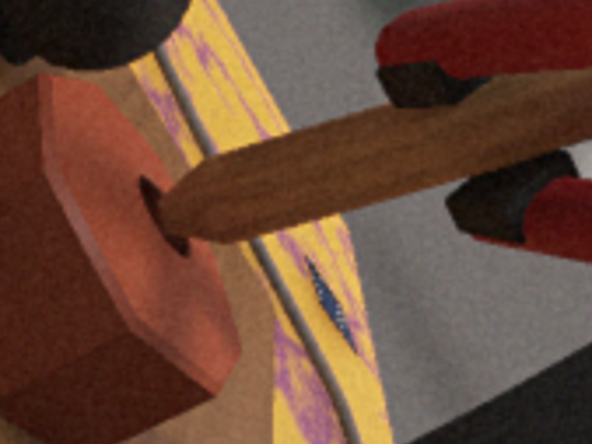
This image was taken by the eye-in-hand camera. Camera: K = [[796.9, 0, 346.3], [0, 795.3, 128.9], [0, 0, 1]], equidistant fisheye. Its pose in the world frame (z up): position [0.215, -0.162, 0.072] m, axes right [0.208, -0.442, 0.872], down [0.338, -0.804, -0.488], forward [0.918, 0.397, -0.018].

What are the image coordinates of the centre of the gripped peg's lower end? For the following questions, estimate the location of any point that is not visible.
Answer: (168, 215)

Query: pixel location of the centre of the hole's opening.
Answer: (165, 214)

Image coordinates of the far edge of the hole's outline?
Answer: (175, 209)

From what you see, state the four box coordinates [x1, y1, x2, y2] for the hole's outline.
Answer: [139, 174, 189, 255]

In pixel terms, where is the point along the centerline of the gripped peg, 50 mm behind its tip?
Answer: (423, 141)

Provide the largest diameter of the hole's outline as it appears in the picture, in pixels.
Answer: 93 px

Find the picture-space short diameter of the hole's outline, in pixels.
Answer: 24 px

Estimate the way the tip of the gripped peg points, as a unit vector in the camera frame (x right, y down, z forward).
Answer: [-0.95, 0.29, 0.12]

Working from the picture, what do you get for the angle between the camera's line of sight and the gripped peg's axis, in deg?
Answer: 69°

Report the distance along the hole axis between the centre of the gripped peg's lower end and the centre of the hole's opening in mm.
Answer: 1.1 mm

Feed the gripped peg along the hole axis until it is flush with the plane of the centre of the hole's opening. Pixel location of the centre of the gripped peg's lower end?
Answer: (163, 218)

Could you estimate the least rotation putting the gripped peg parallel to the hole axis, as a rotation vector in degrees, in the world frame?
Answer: [-14, 1, 0]

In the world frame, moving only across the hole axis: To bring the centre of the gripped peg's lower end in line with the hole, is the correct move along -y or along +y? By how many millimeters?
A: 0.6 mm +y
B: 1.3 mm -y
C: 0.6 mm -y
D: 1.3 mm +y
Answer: D

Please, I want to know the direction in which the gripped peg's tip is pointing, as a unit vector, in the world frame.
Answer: [0.01, 0.24, -0.97]

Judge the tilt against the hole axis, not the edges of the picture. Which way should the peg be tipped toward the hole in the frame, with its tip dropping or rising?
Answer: dropping

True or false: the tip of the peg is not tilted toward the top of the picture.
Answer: False

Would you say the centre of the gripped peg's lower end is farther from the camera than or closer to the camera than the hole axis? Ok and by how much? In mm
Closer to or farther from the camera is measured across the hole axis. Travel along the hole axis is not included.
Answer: Can't tell exactly from this view: probably between 8.0 mm closer and 3.0 mm farther. I'd look again from closer, or from another side.

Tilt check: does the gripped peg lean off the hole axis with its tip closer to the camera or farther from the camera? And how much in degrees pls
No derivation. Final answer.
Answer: farther, 6°

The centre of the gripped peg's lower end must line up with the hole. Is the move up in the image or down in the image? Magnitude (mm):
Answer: up, 0.4 mm
